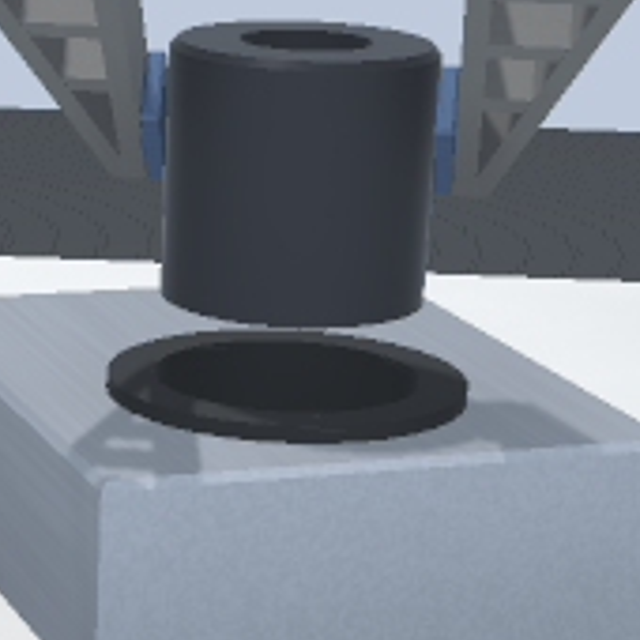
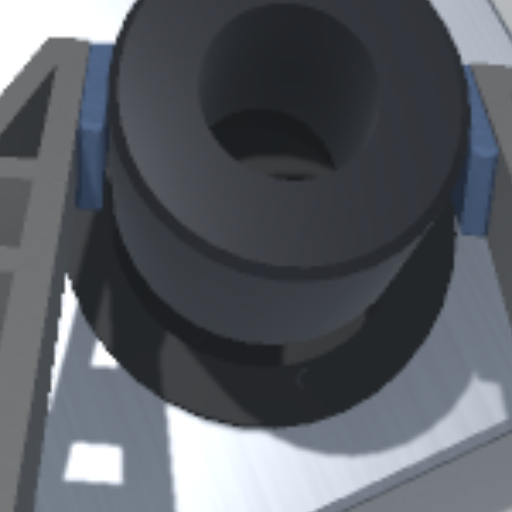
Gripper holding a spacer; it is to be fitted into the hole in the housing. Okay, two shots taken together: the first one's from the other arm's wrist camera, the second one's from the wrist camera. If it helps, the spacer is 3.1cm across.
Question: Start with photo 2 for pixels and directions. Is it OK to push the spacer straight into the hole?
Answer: Yes. It's lined up and straight, so guide it straight in.
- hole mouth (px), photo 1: [287, 374]
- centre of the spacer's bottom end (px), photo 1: [291, 295]
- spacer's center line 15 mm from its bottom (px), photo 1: [298, 167]
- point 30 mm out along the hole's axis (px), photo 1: [301, 120]
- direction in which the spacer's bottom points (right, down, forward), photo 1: [-0.03, 0.91, 0.40]
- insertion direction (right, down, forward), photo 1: [-0.03, 0.91, 0.40]
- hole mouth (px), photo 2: [256, 207]
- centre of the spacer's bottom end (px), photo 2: [262, 182]
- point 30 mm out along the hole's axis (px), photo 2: [279, 121]
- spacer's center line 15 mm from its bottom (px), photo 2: [274, 139]
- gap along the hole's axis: 9.6 mm
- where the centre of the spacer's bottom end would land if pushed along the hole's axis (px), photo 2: [256, 206]
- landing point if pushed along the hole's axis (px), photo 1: [287, 374]
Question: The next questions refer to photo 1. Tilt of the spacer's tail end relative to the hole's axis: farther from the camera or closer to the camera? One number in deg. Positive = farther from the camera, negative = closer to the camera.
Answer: 0
